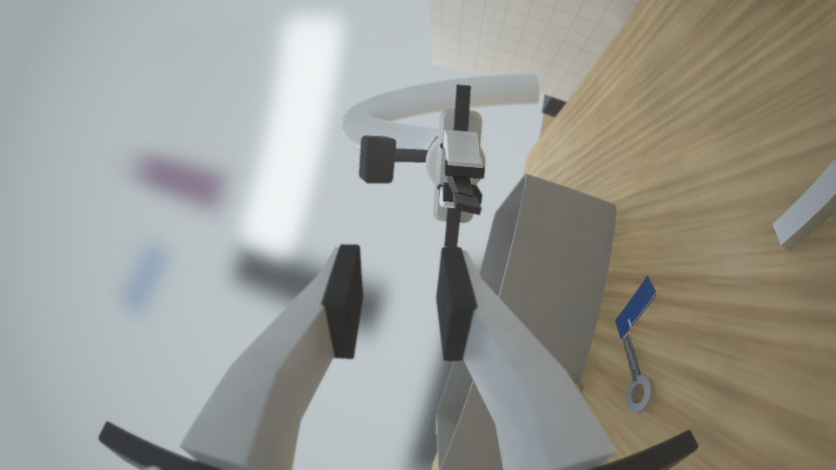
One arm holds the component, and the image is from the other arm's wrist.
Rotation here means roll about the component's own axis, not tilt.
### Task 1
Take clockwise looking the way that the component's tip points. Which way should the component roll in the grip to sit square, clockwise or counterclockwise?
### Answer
clockwise
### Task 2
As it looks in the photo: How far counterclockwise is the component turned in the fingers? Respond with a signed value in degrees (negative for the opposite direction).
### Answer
-10
